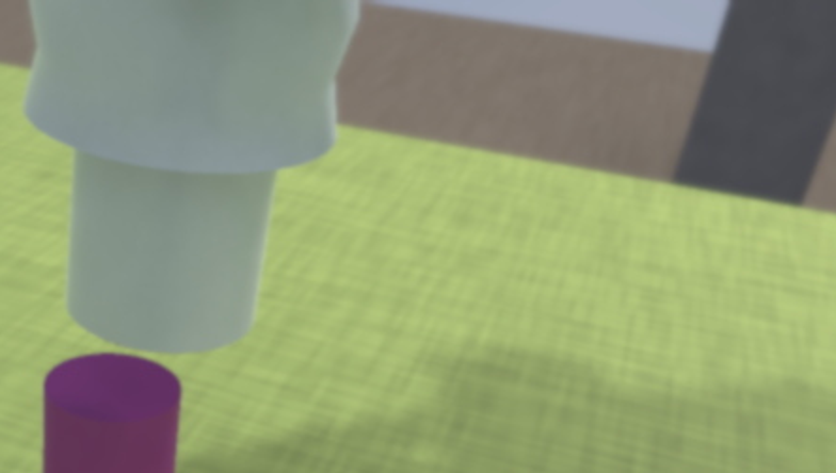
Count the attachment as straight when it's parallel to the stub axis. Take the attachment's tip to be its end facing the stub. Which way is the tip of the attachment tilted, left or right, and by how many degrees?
Left, 1.9 degrees

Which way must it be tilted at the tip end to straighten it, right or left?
right

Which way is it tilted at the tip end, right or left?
left

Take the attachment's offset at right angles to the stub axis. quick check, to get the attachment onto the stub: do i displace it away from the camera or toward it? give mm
away from the camera, 1.6 mm

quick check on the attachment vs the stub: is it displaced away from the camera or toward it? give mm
toward the camera, 1.6 mm

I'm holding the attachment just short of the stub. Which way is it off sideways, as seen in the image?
Right.

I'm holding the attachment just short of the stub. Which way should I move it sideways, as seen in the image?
Left.
